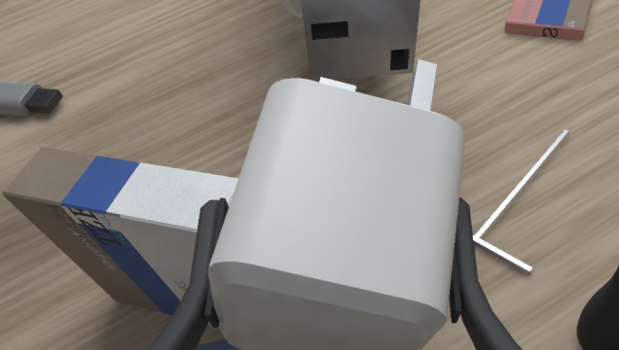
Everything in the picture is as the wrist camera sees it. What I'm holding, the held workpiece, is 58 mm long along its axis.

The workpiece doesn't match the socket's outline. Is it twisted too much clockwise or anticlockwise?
clockwise
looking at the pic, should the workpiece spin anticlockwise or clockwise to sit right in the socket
anticlockwise
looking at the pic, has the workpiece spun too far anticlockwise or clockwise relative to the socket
clockwise
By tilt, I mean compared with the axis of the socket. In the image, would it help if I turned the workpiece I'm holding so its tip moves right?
No
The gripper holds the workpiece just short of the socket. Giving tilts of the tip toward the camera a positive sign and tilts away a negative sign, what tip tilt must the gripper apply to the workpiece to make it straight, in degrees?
+3°
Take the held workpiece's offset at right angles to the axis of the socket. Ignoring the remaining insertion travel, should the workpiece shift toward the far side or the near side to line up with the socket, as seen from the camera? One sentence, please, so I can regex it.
It should shift toward the near side.
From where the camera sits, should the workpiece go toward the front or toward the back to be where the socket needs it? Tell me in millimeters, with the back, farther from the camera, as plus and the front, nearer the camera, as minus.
-3 mm
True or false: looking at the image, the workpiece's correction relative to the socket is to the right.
True
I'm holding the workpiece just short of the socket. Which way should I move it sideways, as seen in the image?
Right.
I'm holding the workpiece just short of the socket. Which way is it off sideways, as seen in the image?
Left.
